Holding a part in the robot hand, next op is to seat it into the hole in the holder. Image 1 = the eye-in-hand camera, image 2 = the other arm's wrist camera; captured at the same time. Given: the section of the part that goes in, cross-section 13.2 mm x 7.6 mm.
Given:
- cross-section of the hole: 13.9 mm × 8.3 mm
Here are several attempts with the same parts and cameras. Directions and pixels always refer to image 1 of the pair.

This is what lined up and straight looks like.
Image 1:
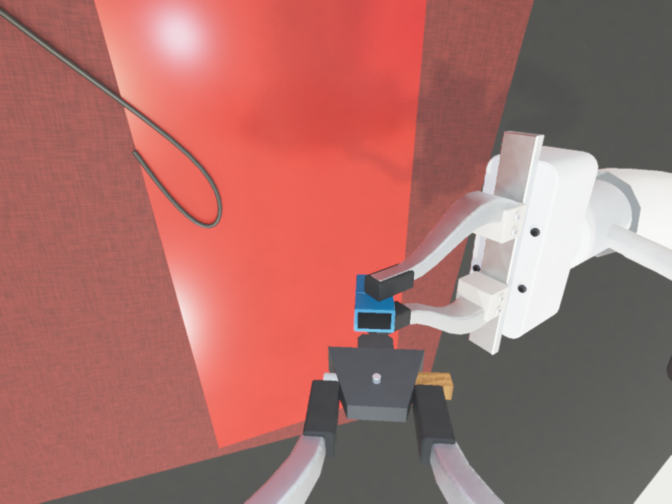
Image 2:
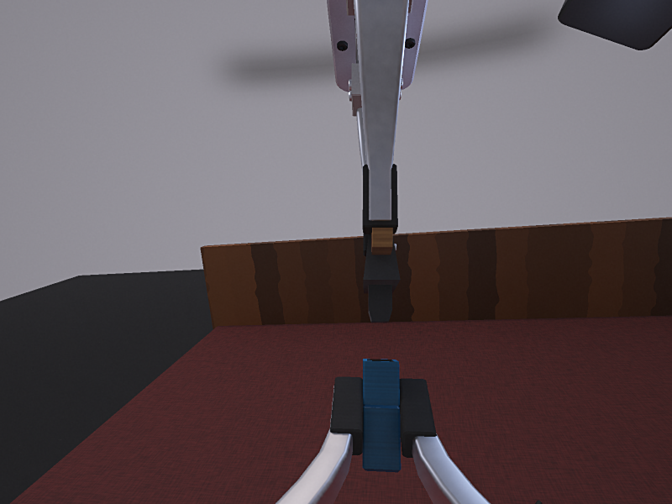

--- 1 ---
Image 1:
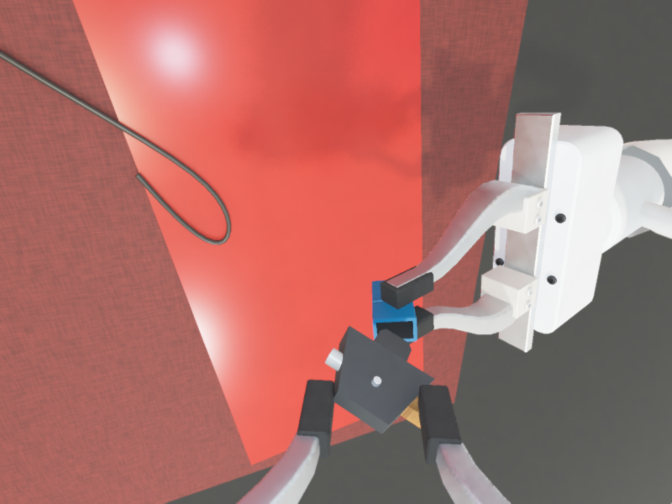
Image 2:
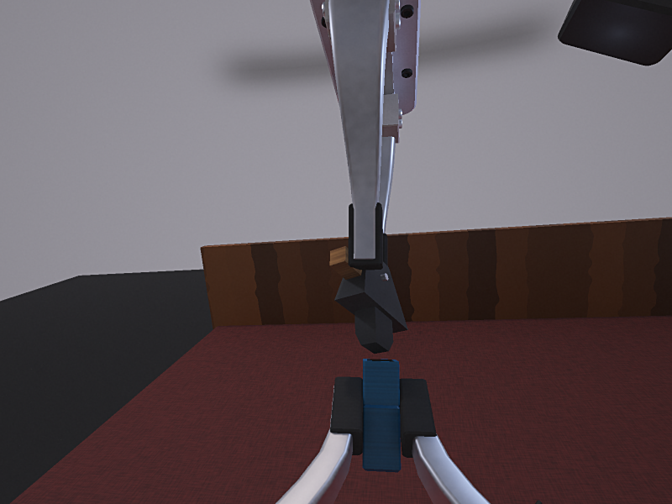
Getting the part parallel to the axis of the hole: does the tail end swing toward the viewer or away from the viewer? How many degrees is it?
toward, 1°
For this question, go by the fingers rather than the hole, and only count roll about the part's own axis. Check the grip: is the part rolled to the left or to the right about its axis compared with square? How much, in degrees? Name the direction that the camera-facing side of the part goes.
right, 22°
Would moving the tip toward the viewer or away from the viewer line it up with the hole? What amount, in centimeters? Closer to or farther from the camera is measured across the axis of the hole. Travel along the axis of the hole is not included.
toward, 0.16 cm
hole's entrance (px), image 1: (394, 330)

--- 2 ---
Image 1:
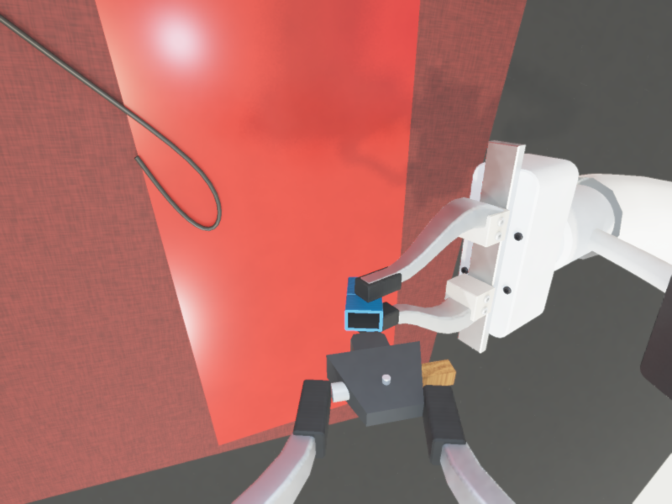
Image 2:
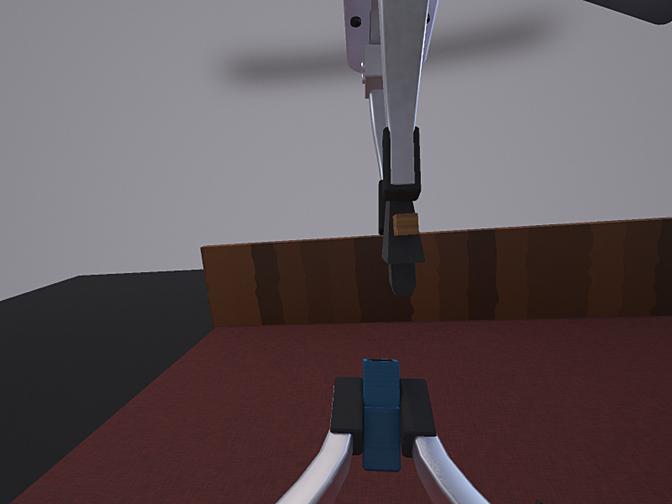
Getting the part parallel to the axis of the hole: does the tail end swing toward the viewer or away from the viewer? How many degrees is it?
toward, 3°
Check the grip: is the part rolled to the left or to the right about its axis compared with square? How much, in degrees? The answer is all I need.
0°
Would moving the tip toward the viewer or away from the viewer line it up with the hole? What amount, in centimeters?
away, 0.76 cm
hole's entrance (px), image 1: (363, 320)

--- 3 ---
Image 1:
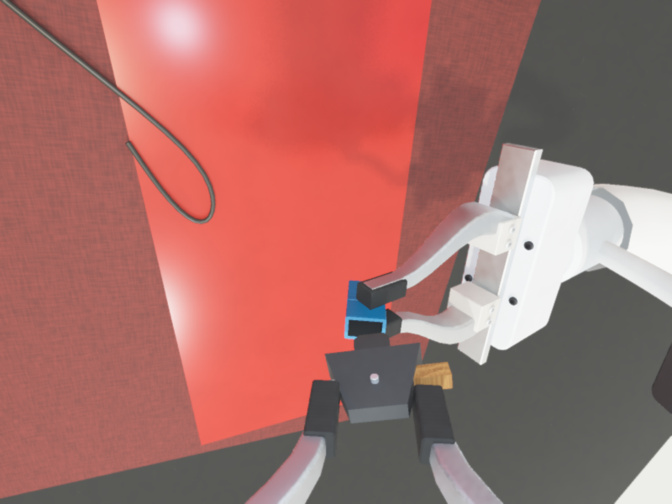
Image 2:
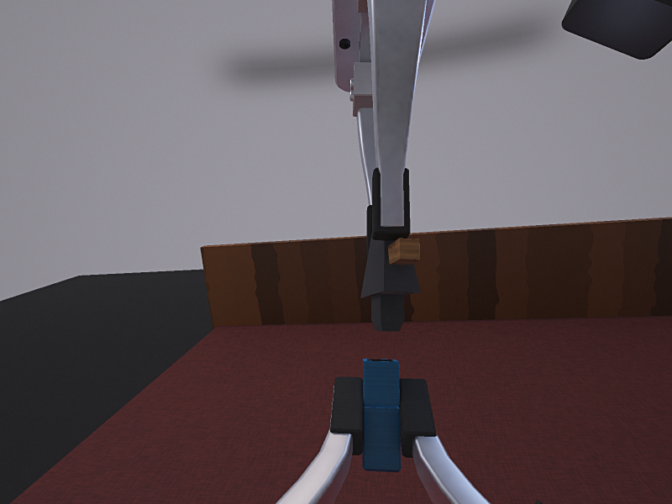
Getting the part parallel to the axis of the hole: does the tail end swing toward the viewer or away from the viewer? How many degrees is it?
0°
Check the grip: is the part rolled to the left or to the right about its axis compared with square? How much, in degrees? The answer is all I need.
left, 9°
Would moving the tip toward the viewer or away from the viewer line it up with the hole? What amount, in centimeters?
away, 0.20 cm
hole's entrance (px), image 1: (365, 329)

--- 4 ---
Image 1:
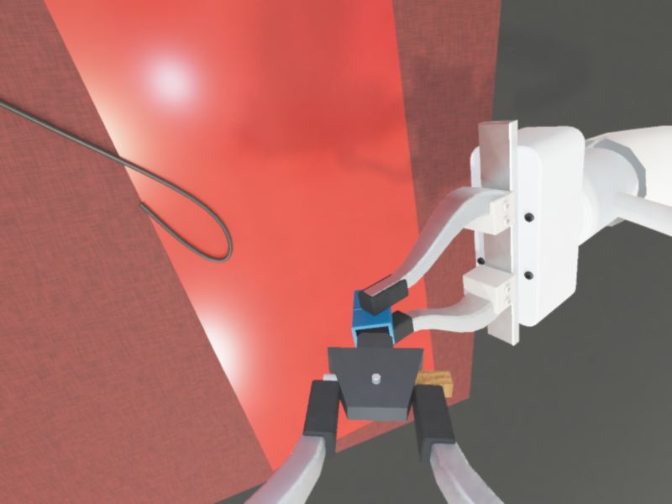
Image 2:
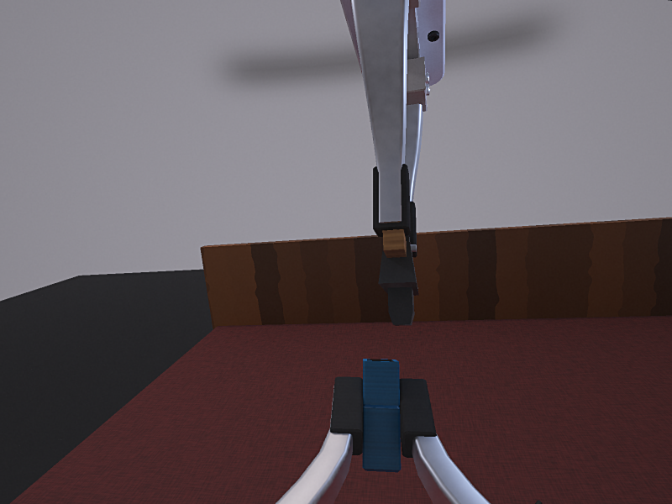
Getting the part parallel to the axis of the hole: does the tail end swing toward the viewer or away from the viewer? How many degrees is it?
toward, 1°
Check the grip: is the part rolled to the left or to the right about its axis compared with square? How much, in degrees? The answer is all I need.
left, 2°
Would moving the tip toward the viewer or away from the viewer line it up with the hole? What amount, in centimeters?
away, 0.75 cm
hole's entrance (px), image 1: (373, 335)
